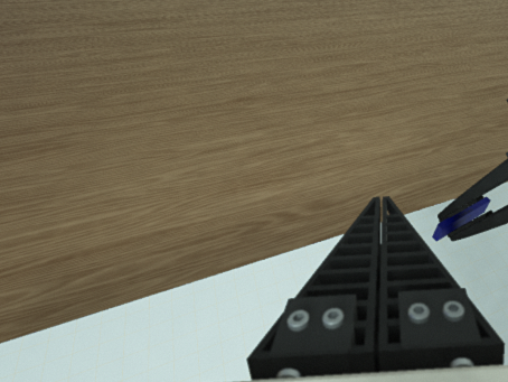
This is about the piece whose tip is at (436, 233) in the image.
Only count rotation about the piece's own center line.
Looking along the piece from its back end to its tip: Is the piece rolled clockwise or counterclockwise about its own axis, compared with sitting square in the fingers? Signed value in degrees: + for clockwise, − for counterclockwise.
+24
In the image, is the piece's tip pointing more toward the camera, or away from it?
toward
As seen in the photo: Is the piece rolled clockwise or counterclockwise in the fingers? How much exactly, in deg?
counterclockwise, 24 degrees
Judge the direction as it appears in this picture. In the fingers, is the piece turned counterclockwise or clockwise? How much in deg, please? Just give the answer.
counterclockwise, 24 degrees
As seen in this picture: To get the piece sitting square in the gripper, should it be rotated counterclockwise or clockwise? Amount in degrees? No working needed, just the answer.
clockwise, 24 degrees
